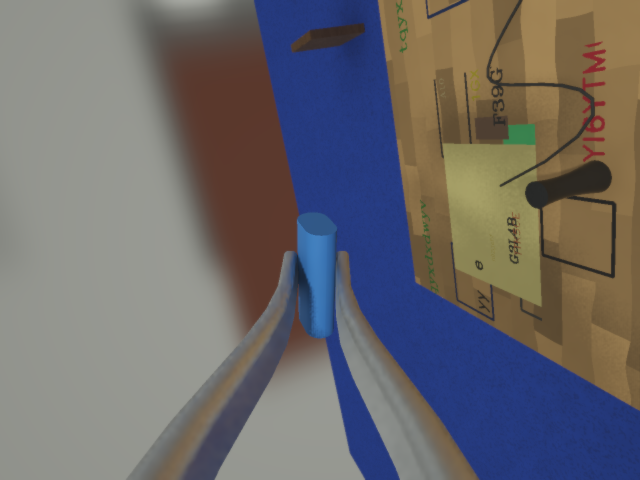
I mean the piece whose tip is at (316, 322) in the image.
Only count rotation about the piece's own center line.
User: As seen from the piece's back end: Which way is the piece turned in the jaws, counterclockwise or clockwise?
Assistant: counterclockwise
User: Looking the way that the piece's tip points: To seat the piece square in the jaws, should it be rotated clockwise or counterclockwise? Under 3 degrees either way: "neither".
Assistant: clockwise
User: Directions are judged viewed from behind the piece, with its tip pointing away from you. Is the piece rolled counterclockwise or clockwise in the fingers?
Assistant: counterclockwise
